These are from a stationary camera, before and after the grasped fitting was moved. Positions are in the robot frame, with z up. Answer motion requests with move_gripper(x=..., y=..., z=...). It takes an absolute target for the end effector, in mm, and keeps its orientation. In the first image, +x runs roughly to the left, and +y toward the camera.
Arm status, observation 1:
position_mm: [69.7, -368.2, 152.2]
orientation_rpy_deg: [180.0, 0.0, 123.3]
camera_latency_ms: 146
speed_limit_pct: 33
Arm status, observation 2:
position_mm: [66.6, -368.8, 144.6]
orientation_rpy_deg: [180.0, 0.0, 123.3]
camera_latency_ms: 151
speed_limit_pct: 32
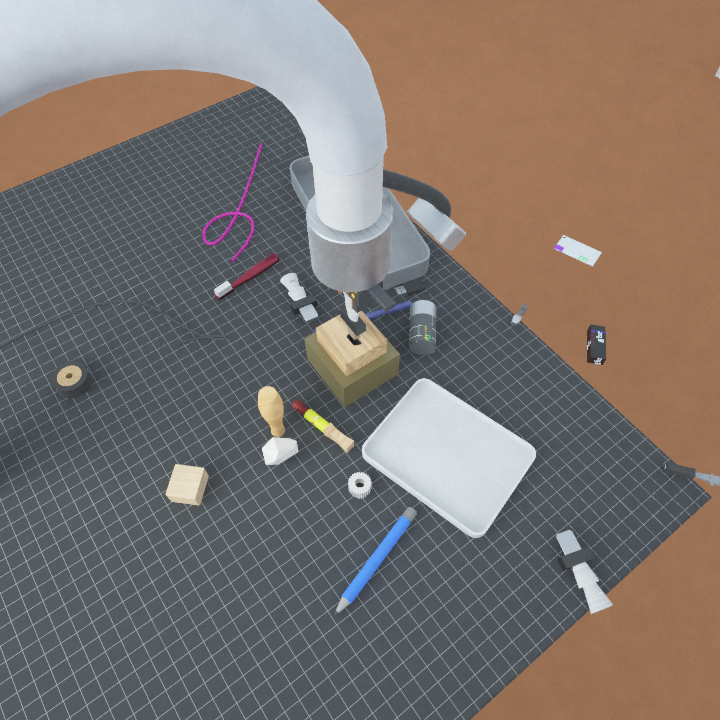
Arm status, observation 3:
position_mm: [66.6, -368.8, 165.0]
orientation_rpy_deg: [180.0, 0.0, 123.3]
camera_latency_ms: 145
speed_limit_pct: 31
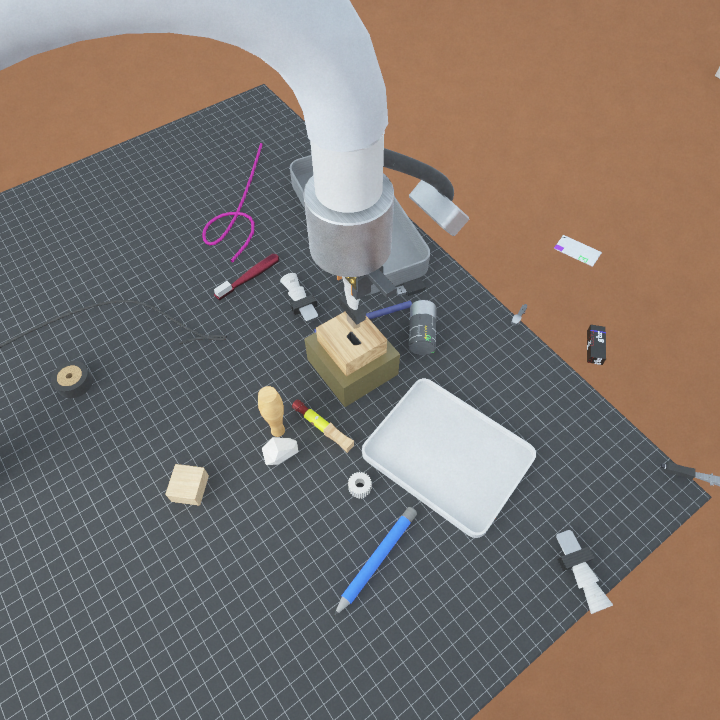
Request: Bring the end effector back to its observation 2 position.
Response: move_gripper(x=66.6, y=-368.8, z=144.6)
